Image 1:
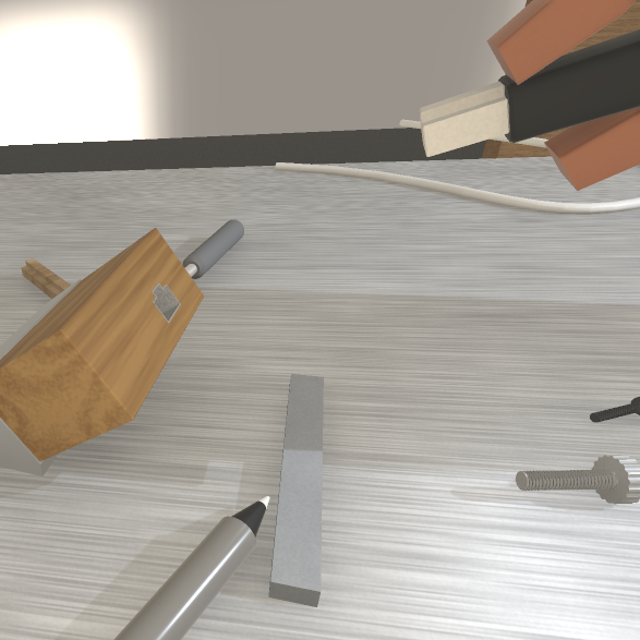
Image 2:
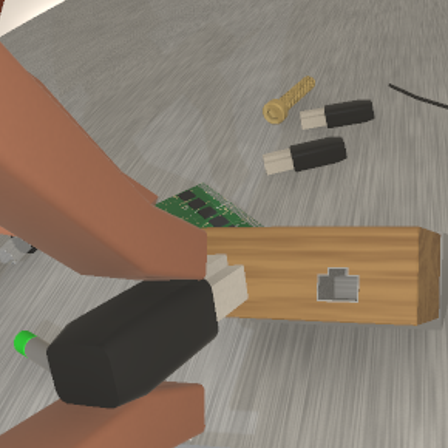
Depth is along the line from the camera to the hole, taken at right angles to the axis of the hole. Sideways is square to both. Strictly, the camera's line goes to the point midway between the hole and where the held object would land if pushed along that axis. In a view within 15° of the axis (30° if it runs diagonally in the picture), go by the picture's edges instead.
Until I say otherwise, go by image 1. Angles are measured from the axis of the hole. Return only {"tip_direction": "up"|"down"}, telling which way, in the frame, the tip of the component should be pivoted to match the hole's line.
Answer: {"tip_direction": "down"}
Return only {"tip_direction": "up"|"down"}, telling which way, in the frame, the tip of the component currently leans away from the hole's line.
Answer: {"tip_direction": "up"}
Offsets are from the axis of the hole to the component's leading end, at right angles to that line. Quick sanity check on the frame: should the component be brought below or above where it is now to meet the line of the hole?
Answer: Below
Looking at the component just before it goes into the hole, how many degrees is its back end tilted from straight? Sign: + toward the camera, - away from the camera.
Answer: -4°
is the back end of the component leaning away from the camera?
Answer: yes
